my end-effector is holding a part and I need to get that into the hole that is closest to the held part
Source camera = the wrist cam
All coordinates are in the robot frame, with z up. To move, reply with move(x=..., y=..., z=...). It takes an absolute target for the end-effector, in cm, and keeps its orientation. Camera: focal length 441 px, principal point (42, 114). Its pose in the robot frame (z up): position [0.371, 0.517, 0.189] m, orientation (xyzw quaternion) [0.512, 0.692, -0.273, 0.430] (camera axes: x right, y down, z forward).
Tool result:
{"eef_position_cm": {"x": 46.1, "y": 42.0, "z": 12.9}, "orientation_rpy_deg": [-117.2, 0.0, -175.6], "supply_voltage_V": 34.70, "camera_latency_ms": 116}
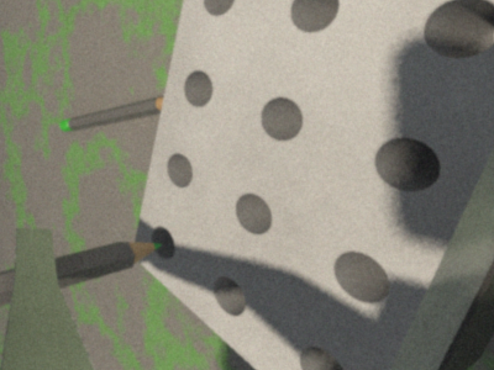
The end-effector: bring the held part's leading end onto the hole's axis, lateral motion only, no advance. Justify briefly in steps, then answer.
Now at {"x": 46.1, "y": 42.0, "z": 12.9}
Move by {"x": 0.0, "y": -0.1, "z": 0.0}
x: 46.1 + 0.0 = 46.1
y: 42.0 - 0.1 = 41.9
z: 12.9 + 0.0 = 12.9
Answer: move(x=46.1, y=41.9, z=12.9)
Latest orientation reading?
[-117.2, 0.0, -175.6]
